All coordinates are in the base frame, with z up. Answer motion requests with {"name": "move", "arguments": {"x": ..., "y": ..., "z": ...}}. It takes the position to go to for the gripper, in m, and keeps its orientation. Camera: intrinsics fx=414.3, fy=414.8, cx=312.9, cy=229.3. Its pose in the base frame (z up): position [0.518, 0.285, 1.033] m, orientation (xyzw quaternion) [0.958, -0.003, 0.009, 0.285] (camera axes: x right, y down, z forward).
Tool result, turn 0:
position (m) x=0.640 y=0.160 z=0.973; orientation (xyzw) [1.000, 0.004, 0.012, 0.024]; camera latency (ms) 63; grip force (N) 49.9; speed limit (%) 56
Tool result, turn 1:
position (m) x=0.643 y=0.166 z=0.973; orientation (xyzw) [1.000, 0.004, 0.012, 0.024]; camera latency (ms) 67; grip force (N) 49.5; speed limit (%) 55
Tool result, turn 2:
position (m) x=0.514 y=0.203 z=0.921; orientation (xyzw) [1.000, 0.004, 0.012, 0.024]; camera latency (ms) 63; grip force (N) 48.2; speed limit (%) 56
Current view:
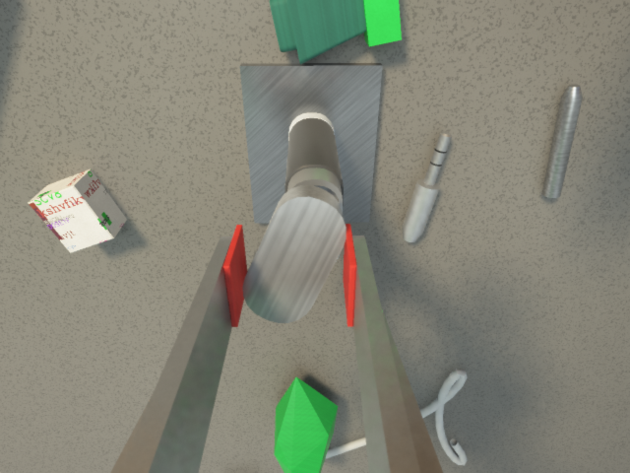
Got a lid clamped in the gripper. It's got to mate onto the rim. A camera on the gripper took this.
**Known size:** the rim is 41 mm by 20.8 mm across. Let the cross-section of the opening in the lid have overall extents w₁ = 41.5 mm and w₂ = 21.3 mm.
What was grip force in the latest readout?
48.2 N
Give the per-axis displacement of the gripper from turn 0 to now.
x=-0.126 y=0.043 z=-0.052
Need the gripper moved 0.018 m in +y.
{"name": "move", "arguments": {"x": 0.514, "y": 0.221, "z": 0.921}}
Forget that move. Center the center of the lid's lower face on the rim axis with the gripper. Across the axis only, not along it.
{"name": "move", "arguments": {"x": 0.521, "y": 0.201, "z": 0.921}}
